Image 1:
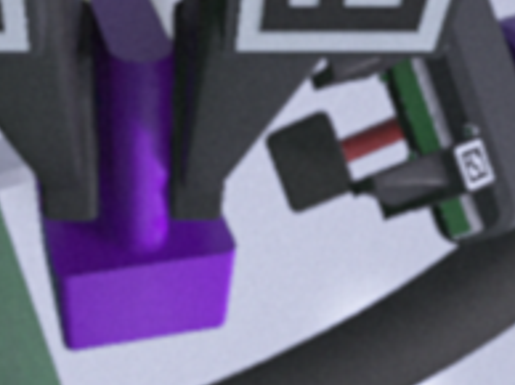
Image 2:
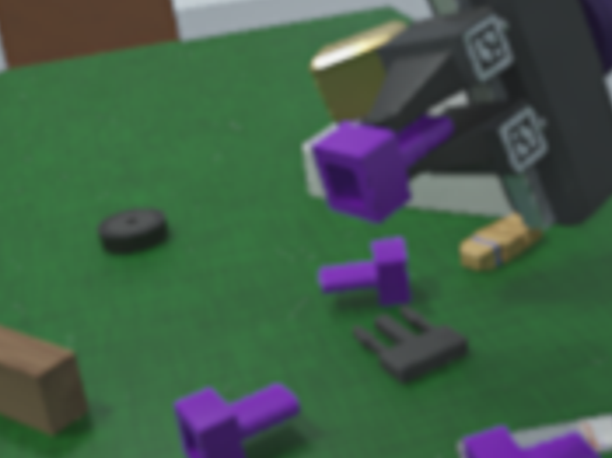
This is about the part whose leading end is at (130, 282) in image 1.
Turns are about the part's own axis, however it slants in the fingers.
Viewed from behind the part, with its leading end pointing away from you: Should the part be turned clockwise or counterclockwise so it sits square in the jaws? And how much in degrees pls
clockwise, 12°
